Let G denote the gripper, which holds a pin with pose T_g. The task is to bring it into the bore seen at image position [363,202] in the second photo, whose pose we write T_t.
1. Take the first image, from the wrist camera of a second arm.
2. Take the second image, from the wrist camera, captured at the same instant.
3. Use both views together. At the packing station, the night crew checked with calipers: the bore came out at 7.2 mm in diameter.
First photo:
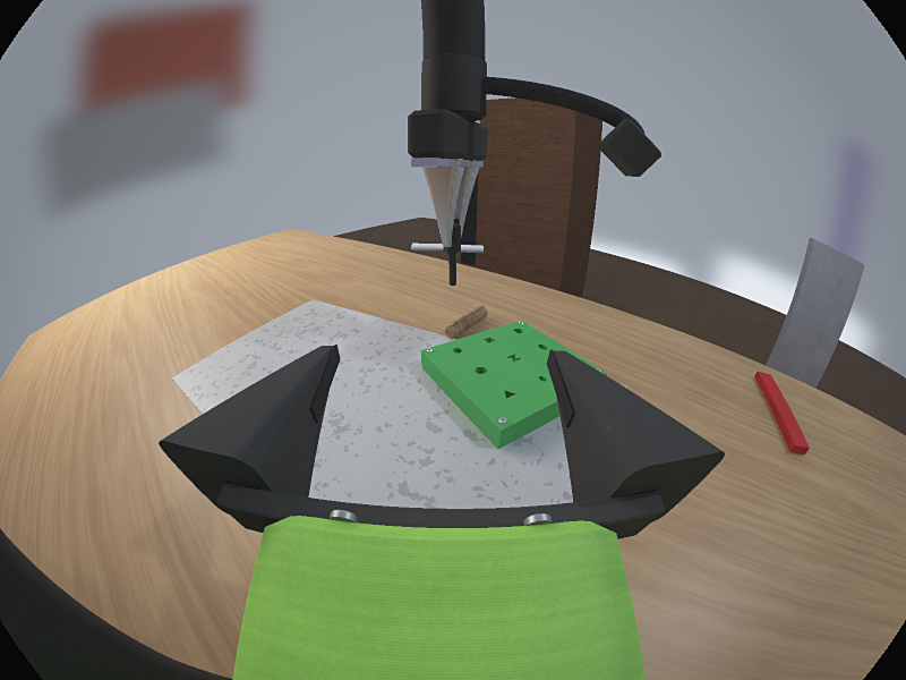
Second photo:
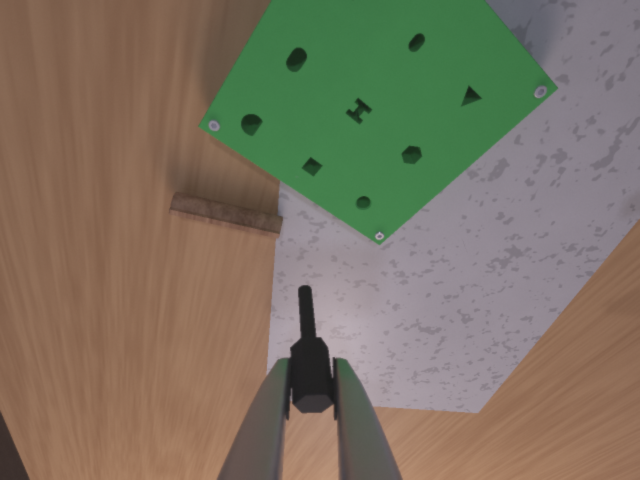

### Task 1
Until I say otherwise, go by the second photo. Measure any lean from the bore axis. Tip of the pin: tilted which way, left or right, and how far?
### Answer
5.2° to the left
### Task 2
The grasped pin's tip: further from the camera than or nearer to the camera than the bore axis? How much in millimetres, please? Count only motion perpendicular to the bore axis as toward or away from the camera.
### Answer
13 mm further
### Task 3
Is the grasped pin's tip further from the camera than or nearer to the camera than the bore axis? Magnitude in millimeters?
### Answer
13 mm further
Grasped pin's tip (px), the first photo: (452, 284)
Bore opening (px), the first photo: (457, 350)
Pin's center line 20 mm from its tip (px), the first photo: (452, 262)
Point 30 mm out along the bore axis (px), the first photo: (458, 317)
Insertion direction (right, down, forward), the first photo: [-0.01, 0.86, 0.50]
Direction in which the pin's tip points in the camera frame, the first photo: [0.02, 0.82, 0.57]
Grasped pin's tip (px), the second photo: (304, 288)
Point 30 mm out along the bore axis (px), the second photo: (369, 239)
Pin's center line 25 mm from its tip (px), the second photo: (308, 335)
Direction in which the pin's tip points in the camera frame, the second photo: [-0.09, -0.62, 0.78]
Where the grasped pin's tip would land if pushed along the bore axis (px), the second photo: (307, 227)
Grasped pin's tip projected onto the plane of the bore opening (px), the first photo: (452, 331)
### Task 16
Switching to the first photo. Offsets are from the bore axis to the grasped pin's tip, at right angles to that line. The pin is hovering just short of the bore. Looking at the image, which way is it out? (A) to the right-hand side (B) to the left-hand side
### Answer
B
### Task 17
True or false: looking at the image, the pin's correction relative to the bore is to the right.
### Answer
True
